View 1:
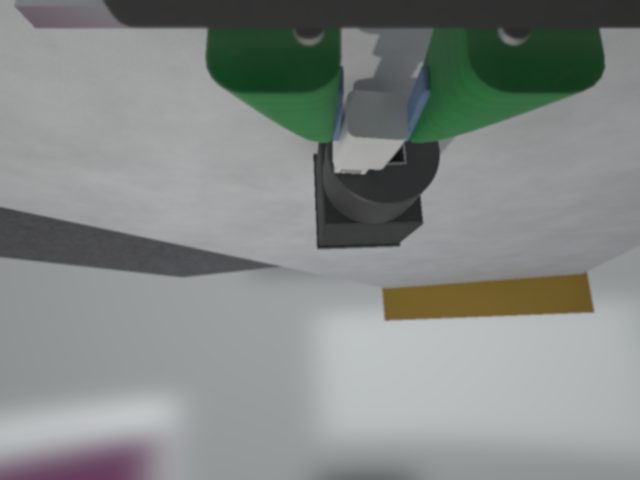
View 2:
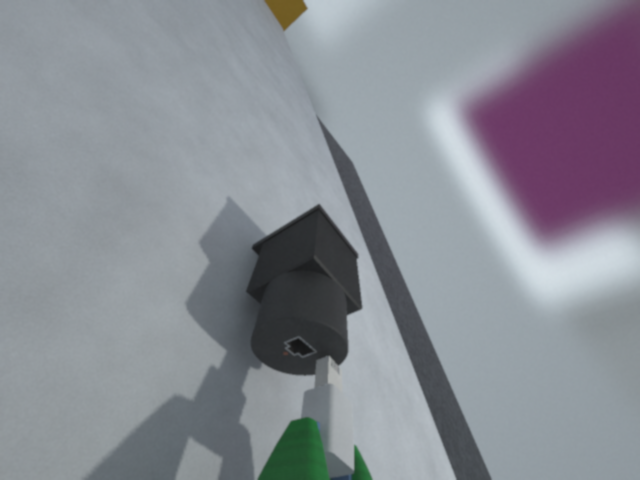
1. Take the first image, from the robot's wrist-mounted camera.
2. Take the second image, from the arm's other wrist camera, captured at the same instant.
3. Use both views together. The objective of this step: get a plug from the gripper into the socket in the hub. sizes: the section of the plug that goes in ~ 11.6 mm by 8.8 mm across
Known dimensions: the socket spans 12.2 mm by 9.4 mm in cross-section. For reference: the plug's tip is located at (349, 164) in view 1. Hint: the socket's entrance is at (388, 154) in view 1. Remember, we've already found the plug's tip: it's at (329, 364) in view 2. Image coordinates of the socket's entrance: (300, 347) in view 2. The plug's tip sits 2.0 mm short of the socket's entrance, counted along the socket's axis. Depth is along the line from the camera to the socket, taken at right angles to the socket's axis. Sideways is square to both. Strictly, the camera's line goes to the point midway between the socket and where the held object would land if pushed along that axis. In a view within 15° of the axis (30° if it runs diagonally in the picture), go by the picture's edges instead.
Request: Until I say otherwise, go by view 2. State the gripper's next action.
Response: Tilt the plug's rear end 5° away from the camera, pivoting on its leading end. Twist it 2° counterclockwise, as seen from its rear end. Move the plug 13 mm left and 9 mm toward the camera. Then guide it straight in.

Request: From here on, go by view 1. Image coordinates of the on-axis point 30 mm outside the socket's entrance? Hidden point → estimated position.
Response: (409, 112)

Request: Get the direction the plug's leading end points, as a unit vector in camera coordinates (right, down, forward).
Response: [-0.14, 0.18, 0.97]

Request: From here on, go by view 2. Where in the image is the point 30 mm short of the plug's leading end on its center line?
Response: (326, 439)

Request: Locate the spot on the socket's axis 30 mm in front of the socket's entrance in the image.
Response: (292, 423)

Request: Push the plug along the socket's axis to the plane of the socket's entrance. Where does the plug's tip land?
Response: (329, 360)

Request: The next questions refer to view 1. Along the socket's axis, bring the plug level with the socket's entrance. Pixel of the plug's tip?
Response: (348, 167)
